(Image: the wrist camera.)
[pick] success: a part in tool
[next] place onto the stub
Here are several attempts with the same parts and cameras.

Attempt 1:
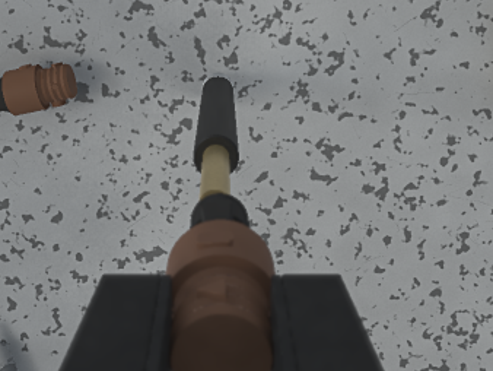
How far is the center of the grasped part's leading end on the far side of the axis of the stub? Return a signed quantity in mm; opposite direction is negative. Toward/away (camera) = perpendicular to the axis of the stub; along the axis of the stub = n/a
-1.0
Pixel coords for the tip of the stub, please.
(214, 205)
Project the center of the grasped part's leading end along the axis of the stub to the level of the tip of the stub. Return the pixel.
(219, 201)

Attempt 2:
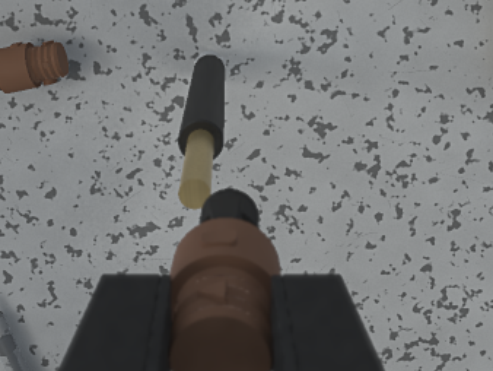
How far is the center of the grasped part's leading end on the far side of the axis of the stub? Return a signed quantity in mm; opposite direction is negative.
-0.6
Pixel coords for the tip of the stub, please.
(194, 194)
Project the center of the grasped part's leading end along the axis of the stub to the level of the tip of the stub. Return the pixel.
(229, 193)

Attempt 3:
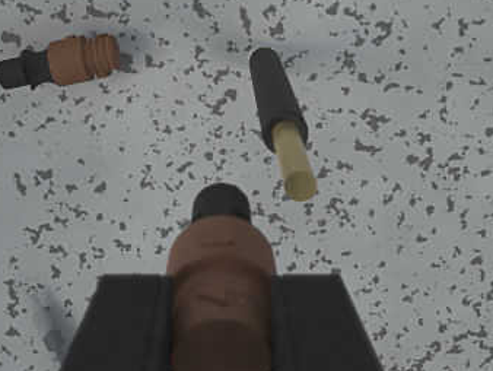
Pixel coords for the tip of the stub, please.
(300, 186)
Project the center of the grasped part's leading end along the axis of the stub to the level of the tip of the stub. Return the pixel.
(221, 190)

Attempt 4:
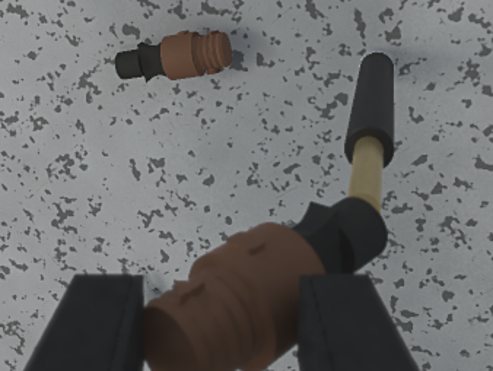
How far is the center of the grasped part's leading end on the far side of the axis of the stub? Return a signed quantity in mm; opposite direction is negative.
-3.1
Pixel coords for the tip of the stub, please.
(363, 209)
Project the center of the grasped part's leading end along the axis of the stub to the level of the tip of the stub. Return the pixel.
(363, 196)
